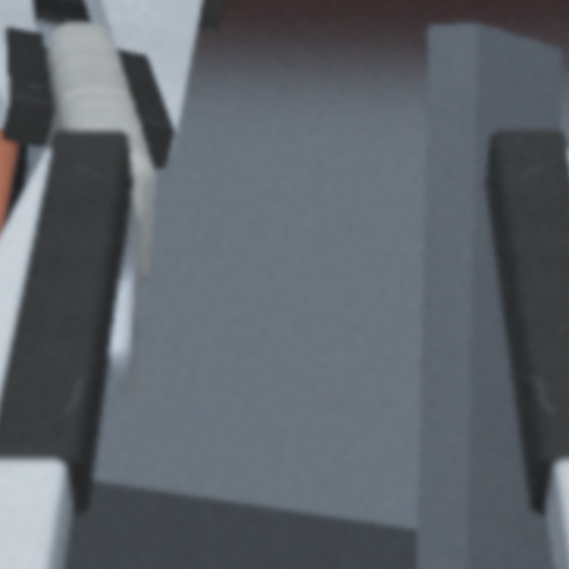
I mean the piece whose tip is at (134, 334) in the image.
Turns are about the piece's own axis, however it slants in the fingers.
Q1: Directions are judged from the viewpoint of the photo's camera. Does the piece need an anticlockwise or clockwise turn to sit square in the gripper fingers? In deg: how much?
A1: clockwise, 11°
